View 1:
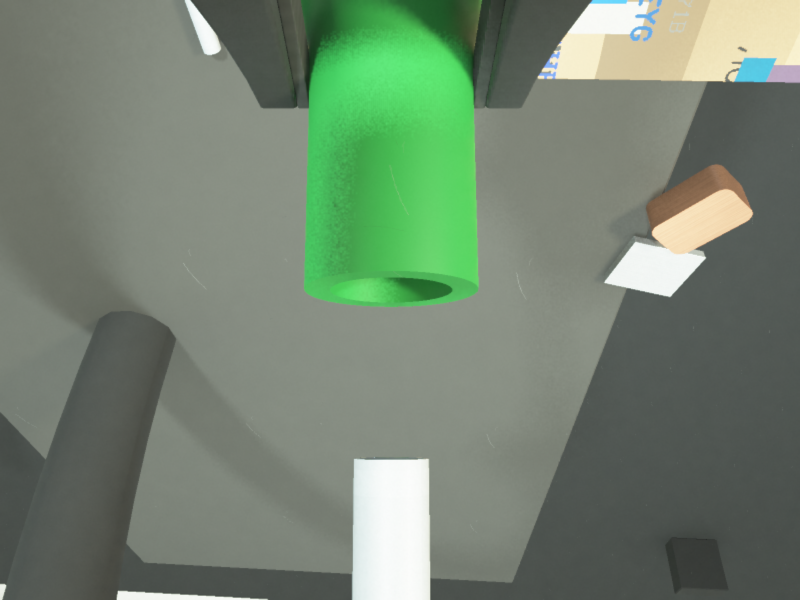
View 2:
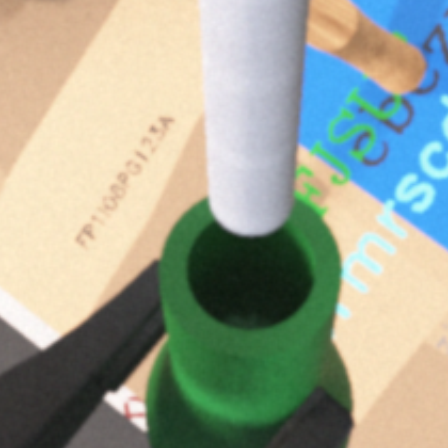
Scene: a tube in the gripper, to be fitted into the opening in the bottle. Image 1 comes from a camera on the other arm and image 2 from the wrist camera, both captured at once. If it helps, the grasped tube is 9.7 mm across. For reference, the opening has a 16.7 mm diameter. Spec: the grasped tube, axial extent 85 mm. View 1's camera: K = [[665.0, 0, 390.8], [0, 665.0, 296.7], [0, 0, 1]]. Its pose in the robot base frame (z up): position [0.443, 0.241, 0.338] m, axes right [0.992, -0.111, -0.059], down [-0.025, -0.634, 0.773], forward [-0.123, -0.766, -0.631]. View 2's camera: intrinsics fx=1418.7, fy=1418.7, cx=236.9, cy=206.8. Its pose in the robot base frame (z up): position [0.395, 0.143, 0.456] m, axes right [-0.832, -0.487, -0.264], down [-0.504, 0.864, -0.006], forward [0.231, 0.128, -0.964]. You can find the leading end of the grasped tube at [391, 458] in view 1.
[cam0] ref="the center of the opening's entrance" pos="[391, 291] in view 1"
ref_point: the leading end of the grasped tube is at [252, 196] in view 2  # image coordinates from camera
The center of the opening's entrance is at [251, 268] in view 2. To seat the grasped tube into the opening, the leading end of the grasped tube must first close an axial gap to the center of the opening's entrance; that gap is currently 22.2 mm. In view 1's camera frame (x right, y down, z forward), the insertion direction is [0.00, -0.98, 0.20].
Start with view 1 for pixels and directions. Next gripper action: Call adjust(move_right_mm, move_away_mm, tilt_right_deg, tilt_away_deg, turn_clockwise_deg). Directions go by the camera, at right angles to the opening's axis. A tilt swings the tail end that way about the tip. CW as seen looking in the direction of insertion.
adjust(0.0, 0.0, 0, 0, 0)

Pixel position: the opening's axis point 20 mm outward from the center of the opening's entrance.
[391, 441]

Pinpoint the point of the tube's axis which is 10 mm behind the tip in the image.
[391, 539]

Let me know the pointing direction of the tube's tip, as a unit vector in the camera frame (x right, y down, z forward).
[0.00, -0.98, 0.20]

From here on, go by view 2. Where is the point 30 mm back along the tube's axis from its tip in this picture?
[253, 63]

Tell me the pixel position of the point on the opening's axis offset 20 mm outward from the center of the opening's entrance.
[251, 204]

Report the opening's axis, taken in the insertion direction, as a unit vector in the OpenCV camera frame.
[0.00, 0.41, 0.91]

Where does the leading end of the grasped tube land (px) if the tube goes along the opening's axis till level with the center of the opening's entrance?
[251, 268]

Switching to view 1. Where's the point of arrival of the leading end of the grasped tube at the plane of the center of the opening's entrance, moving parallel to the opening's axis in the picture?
[391, 291]

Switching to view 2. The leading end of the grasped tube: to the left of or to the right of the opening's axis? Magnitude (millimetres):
0.0 mm
